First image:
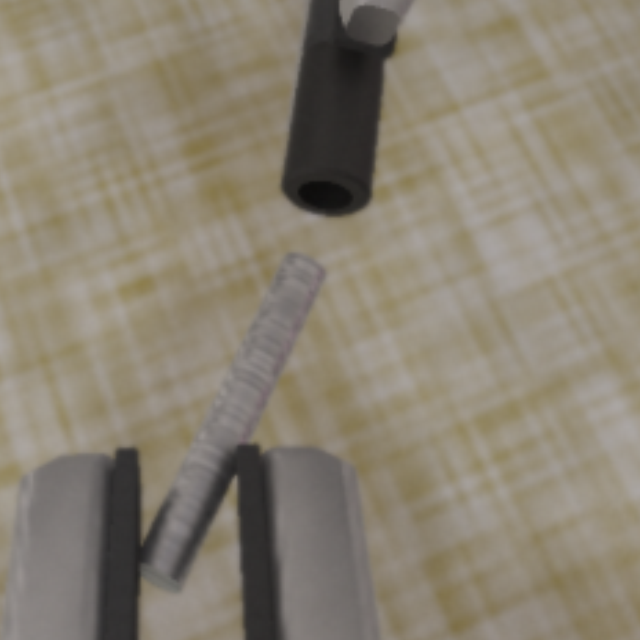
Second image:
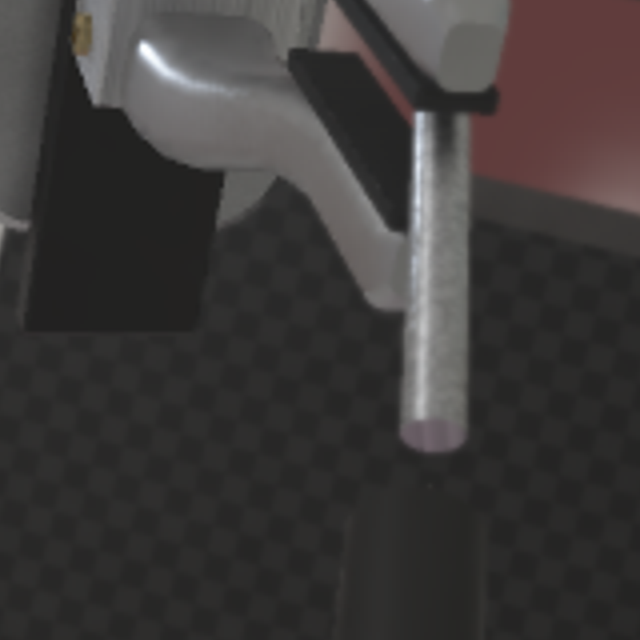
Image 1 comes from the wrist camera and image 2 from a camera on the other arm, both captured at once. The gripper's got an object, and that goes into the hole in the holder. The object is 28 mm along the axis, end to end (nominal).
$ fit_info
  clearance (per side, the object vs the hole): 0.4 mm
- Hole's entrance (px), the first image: [325, 195]
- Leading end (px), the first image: [304, 267]
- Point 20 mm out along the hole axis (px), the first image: [296, 414]
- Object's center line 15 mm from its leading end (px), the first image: [232, 419]
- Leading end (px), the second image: [433, 435]
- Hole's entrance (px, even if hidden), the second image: [415, 531]
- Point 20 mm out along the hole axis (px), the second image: [429, 304]
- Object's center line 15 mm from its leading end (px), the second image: [438, 234]
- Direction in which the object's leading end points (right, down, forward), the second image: [-0.04, 0.72, -0.69]
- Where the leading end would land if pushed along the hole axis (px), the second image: [428, 521]
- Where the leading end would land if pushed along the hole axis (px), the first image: [314, 197]
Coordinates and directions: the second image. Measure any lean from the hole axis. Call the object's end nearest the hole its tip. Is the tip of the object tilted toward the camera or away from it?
away
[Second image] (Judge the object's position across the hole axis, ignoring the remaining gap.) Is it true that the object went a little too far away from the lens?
No
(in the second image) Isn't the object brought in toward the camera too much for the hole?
Yes
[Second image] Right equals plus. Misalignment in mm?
0.7 mm
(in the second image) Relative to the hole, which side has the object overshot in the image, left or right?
Right
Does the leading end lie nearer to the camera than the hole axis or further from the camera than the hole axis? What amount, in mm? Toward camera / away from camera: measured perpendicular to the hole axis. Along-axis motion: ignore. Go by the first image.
0.6 mm further
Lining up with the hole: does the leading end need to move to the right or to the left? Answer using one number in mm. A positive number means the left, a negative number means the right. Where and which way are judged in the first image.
-0.9
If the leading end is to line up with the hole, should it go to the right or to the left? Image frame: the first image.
Right
